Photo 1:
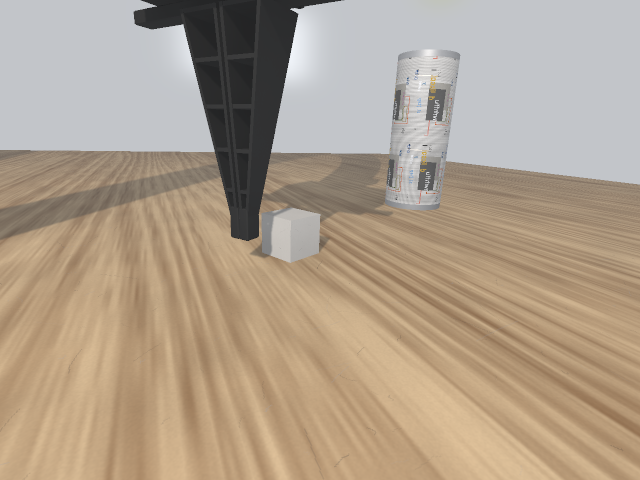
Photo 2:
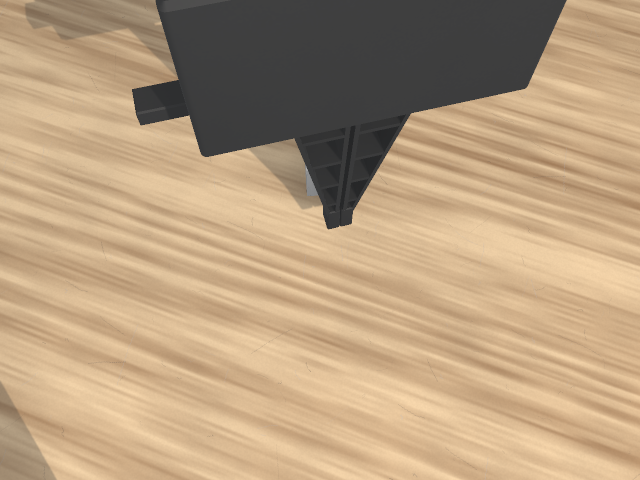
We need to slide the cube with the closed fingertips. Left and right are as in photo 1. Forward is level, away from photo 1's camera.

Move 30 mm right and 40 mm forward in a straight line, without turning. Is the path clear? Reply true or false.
false
